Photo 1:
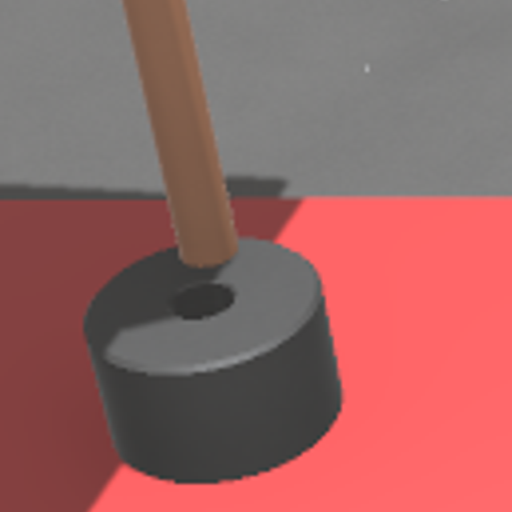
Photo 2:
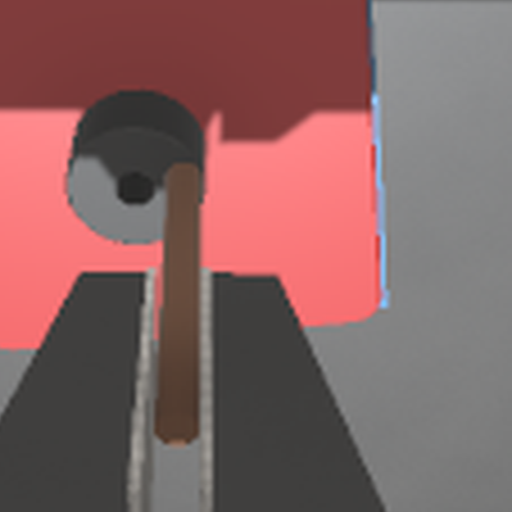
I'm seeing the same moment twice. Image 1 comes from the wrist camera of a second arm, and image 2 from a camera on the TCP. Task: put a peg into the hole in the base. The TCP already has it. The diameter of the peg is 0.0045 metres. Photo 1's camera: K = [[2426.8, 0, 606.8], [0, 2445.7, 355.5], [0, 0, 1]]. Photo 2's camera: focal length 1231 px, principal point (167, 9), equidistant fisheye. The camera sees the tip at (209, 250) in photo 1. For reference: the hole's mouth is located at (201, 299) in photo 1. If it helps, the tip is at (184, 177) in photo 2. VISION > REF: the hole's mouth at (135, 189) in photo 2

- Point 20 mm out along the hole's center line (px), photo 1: (147, 61)
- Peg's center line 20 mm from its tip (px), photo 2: (181, 271)
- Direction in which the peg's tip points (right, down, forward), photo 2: [0.03, -0.42, 0.91]
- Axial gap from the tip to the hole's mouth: 0.0002 m
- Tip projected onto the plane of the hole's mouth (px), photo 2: (184, 176)
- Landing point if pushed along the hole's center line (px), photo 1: (209, 252)

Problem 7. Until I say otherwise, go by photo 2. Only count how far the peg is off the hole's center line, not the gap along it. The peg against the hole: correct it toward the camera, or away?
away

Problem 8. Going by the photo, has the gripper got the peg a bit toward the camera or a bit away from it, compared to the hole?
A bit toward the camera, 2.4 mm.

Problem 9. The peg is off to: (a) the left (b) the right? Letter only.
b
